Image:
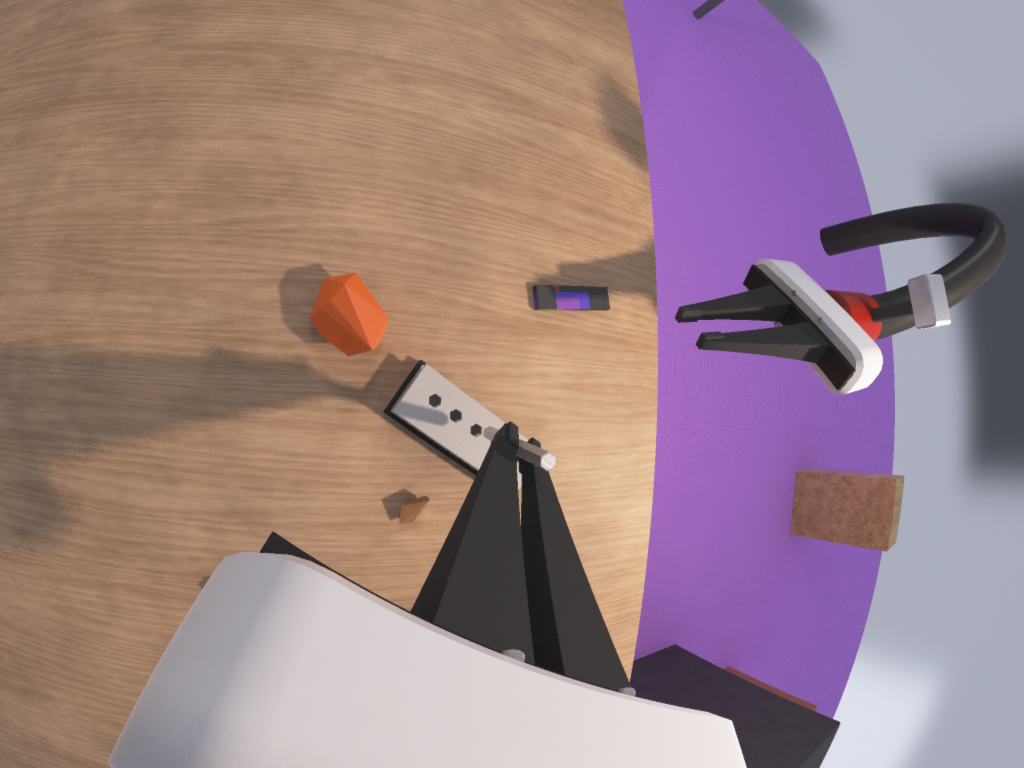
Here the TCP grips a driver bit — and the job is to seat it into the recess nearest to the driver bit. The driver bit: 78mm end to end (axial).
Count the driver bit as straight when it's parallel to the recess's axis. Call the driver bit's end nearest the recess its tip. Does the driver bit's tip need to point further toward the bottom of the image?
Yes
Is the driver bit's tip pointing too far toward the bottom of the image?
No
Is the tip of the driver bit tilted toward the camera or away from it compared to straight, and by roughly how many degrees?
Away from the camera, 4°
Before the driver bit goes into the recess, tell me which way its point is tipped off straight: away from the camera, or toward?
Away
